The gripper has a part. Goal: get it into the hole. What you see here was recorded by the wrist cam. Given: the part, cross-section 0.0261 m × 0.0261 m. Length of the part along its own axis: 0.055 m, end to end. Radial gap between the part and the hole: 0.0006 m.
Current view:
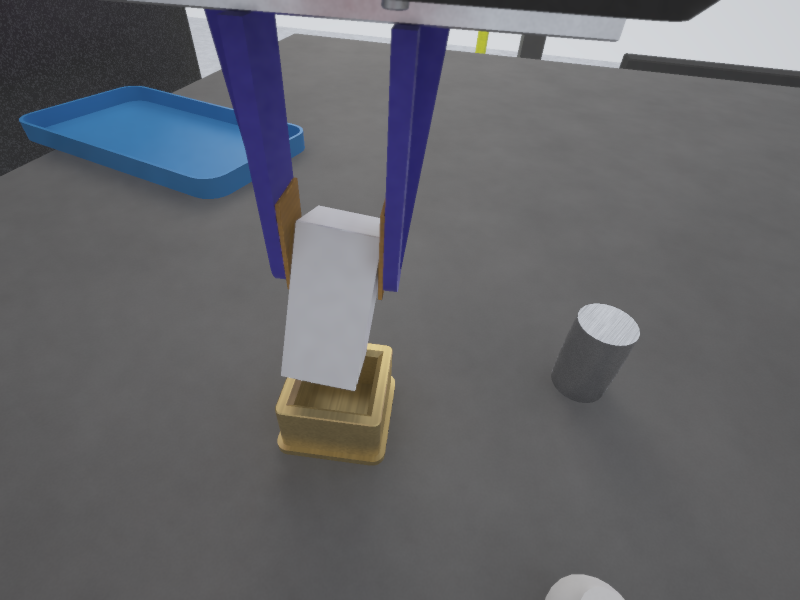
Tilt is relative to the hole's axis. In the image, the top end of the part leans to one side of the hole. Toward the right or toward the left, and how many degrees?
Toward the right, 11°

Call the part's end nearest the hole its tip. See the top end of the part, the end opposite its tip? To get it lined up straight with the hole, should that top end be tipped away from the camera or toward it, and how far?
Toward the camera, 17 degrees.

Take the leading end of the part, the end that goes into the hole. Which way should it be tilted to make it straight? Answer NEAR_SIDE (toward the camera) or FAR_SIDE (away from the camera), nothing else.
FAR_SIDE

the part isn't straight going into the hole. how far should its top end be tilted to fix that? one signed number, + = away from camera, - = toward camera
-17°

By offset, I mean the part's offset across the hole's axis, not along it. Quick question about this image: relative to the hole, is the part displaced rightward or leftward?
It's displaced leftward.
